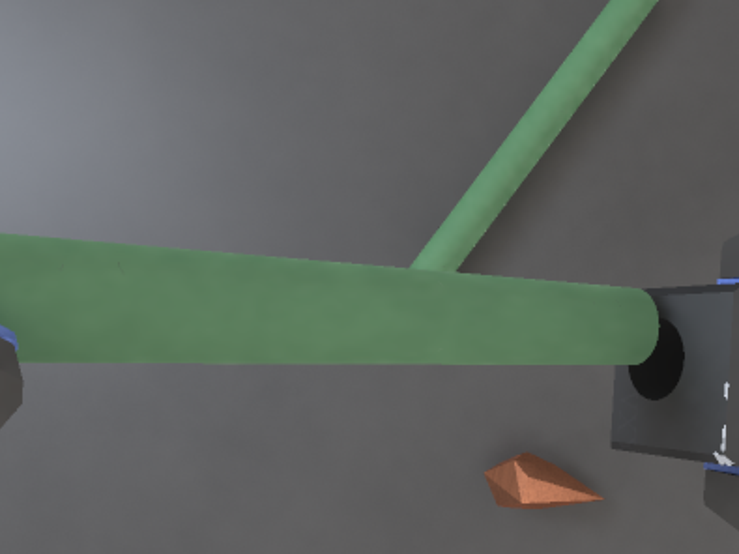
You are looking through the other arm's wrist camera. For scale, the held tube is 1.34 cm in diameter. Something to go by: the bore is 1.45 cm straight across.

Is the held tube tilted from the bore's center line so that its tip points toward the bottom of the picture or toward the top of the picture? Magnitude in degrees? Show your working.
Tip at x=632, y=326
50 mm back along its center line: x=350, y=313
If it were straight, that would be at x=351, y=293
The difference has a component of 20.5 px toward the bottom of the picture
At about 7.49 px/mm, that's 20.5 / 7.49 = 2.7 mm
Its back end leans asin(2.7 / 50) = 3° that way, so its tip points toward the top of the picture
Answer: up, 3°
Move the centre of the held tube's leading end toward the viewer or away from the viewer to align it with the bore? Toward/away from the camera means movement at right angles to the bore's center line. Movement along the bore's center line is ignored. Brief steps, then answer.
Tip at x=632, y=326, bore at x=655, y=359
Gap along the axis ≈ 2.8 mm
Pushed straight in, it lands at x=644, y=328
Its miss has a component of 13.3 px away from the viewer
Scale that way ≈ 3.82 px/mm
Offset = 13.3 / 3.82 = 3.5 mm
Answer: toward
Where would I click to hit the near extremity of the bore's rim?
x=684, y=362
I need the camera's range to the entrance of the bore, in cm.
15.0 cm
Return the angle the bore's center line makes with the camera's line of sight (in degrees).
47°
